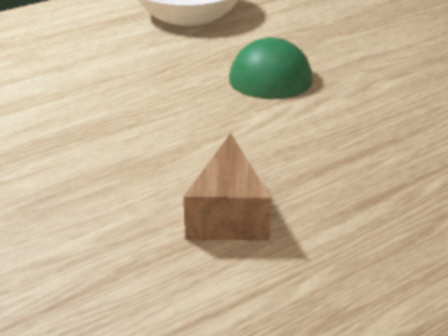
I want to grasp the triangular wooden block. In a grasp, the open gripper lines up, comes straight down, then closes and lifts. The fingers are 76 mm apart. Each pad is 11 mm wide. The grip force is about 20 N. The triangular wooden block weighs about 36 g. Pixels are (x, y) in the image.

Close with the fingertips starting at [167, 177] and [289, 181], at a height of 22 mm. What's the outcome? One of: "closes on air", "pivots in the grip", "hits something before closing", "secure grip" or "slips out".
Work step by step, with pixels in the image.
Way in: clear.
The fingers overlap it by 9 mm from their tips.
Width at the pads: 32 mm
Once gripped, the pads press on it about 20° from head-on.
Weight: about 36 g
Center of mass: [228, 195], 7 mm horizontally from the middle of where it's gripped
The pads can hold that.
Answer: secure grip
